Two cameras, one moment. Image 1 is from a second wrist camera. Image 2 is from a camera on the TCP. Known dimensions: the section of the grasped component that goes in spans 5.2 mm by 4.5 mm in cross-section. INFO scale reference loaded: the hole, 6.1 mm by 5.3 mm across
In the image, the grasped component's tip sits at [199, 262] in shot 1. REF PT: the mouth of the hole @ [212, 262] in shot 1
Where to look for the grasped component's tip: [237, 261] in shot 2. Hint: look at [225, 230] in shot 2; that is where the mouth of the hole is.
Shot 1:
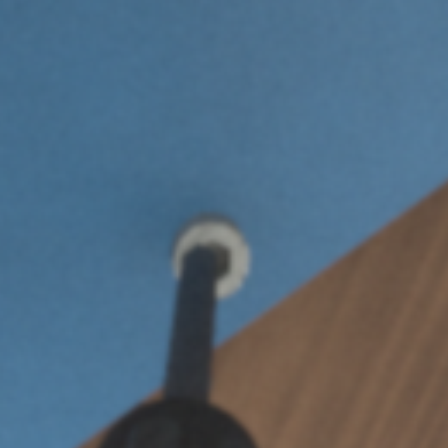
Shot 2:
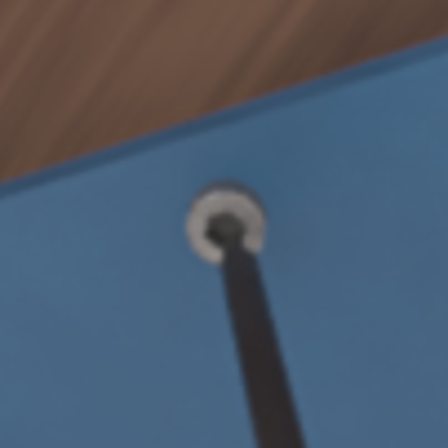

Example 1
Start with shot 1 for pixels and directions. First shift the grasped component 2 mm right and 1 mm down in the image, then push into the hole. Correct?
No. Tilt the grasped component's tail end 7° right, pivoting on its leading end. Roll it 2° clockwise, as seen from its tail end. Then make that move, and push it straight in.
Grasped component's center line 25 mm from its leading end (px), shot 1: [194, 319]
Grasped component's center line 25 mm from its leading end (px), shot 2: [255, 336]
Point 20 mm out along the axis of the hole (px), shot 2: [218, 285]
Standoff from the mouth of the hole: 6 mm
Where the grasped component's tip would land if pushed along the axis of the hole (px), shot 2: [239, 245]
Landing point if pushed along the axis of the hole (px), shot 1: [195, 251]
